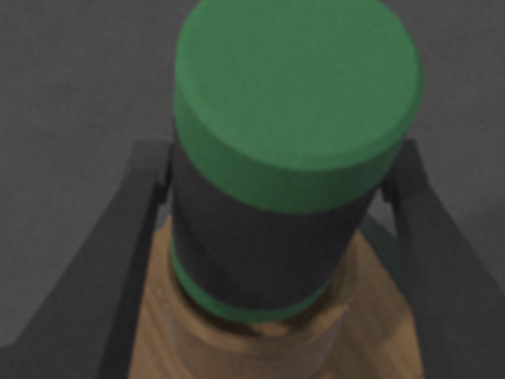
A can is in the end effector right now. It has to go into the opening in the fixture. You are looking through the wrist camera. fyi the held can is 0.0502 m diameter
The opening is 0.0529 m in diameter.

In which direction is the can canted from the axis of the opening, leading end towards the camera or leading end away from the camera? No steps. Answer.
away
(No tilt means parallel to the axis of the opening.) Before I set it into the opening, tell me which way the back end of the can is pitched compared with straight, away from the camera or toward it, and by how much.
Toward the camera by 2°
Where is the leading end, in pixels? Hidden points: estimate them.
(253, 249)
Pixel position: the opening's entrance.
(257, 258)
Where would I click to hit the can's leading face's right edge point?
(327, 256)
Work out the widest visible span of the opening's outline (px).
167
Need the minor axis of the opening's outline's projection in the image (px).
146
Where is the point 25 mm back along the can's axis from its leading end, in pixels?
(262, 216)
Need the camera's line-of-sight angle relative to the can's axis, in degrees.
23
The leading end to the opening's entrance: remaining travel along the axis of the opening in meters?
0.0082 m
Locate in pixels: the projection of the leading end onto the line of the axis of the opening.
(257, 248)
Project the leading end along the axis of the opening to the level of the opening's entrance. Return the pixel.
(252, 260)
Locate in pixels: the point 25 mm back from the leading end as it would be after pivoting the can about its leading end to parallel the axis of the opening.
(255, 213)
